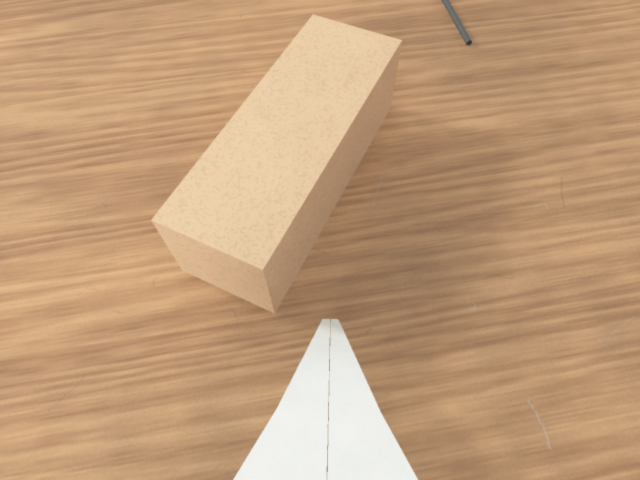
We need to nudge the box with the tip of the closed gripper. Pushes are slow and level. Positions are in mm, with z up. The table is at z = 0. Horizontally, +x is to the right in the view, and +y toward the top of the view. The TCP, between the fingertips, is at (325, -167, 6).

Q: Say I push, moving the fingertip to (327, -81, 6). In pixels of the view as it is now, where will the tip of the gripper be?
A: (334, 130)

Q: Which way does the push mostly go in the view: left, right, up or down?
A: up

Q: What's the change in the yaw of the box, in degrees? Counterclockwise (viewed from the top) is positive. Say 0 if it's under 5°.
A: 9

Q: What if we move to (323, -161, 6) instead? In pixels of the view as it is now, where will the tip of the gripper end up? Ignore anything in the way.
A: (325, 309)

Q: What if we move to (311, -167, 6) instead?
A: (289, 326)
